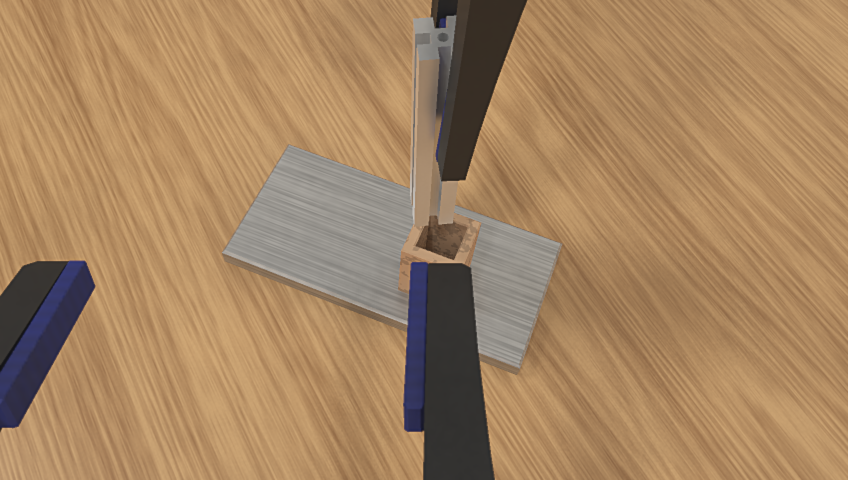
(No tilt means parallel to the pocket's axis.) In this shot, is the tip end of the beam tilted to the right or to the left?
It's tilted to the right.
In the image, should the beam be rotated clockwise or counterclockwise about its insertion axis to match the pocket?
clockwise
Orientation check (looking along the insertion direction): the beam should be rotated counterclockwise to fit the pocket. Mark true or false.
False
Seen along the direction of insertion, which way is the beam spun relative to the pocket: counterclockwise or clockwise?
It's spun counterclockwise.
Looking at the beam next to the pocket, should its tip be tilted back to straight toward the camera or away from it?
Its tip should be tilted back toward the camera.
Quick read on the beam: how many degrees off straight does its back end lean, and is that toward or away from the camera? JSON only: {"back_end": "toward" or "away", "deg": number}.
{"back_end": "toward", "deg": 3}
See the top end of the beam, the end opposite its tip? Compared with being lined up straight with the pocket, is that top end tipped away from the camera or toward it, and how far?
Toward the camera, 3 degrees.
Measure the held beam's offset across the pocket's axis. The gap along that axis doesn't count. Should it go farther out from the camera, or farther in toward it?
Farther out from the camera, 2 mm.
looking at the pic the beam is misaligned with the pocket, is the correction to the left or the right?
to the right
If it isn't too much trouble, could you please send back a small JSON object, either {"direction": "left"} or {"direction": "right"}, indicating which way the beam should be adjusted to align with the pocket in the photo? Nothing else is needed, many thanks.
{"direction": "right"}
